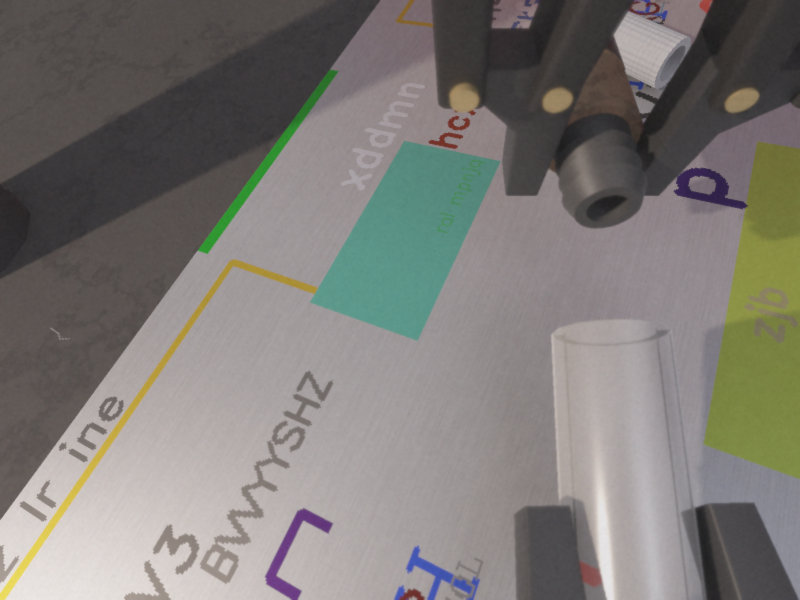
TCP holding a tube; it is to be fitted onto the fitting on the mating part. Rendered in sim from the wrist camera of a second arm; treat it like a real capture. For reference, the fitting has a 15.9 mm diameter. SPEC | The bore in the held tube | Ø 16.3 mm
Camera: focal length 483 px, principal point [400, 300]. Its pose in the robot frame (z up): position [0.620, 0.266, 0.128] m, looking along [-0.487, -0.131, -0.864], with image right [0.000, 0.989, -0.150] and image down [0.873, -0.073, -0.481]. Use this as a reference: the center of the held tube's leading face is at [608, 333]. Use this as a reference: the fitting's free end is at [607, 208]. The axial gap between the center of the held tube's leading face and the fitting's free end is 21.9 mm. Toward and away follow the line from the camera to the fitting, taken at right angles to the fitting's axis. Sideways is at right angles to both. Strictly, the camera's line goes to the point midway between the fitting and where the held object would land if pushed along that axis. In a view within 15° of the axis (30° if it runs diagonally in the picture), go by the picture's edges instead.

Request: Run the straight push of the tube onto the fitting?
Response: No. Tilt the tube's tail end 8 degrees right and 8 degrees to the near side, pivoting on its leading end. Move the tube 5 mm right and 9 mm to the near side. Then guide it straight on.

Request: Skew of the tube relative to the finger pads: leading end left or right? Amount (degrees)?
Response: 4 degrees right

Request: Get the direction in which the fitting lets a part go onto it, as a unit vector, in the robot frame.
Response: [-1.00, 0.00, 0.00]

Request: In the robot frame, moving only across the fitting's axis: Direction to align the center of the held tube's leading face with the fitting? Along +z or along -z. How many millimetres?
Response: 10 mm +z

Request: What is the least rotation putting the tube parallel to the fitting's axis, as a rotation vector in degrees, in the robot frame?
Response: [0, -10, 5]

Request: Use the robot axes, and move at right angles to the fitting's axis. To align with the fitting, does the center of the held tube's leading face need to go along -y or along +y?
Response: +y

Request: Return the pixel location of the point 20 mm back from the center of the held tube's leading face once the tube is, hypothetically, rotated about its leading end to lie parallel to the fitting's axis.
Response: [633, 440]

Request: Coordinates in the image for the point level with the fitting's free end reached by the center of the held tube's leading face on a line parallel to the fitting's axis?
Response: [587, 239]
